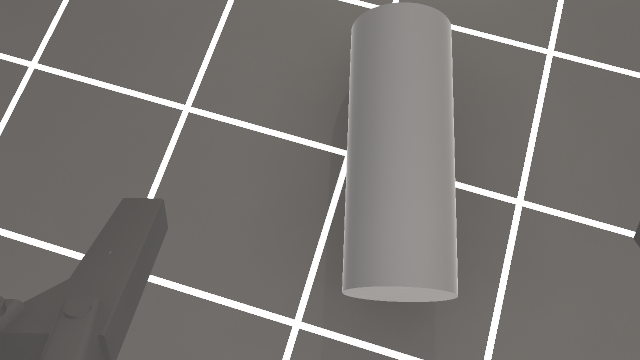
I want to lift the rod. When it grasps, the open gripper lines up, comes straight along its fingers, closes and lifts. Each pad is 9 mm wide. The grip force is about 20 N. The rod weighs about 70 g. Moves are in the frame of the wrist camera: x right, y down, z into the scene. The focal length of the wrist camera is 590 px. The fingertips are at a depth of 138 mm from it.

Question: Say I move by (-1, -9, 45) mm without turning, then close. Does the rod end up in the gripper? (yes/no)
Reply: yes

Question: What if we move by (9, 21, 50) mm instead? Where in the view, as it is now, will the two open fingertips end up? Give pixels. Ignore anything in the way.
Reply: (234, 271) and (580, 279)

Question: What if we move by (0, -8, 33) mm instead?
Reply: (196, 179) and (576, 187)

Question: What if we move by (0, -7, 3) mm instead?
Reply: (169, 185) and (631, 194)

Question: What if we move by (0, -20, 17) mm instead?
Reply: (182, 132) and (603, 141)
